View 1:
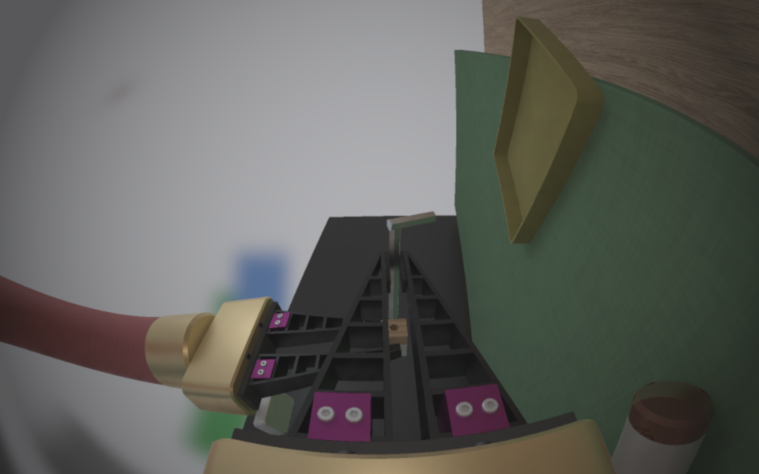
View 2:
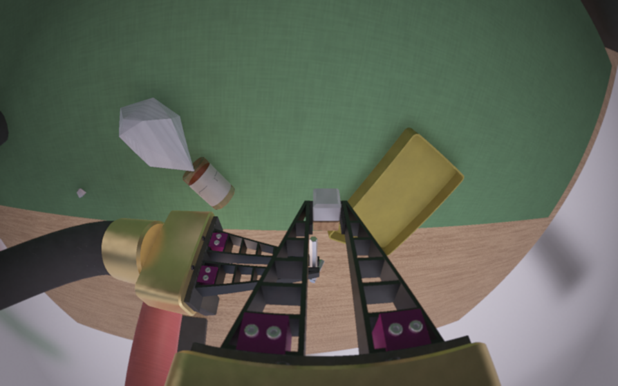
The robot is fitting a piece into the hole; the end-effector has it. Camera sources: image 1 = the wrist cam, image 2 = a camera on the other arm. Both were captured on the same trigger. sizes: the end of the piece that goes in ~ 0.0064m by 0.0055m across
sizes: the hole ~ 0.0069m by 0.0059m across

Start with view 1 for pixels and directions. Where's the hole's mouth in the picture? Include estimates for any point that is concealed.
[394, 327]
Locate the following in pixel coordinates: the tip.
[393, 316]
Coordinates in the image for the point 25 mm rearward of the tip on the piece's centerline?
[394, 286]
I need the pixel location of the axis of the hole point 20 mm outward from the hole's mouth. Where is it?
[394, 306]
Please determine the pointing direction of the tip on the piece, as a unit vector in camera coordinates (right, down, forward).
[0.01, 0.88, 0.48]
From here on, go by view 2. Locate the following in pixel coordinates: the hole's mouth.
[325, 221]
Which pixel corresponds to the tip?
[313, 238]
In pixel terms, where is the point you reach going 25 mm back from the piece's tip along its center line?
[313, 256]
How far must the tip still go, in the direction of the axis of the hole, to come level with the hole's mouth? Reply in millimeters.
19.0 mm
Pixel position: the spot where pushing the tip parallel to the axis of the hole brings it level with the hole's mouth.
[313, 222]
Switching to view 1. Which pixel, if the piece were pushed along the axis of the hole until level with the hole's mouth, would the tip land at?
[392, 336]
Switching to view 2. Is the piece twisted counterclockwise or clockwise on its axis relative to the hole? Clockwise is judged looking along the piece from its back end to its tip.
Counterclockwise
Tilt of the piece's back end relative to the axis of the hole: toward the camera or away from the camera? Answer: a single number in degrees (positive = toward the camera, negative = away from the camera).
0
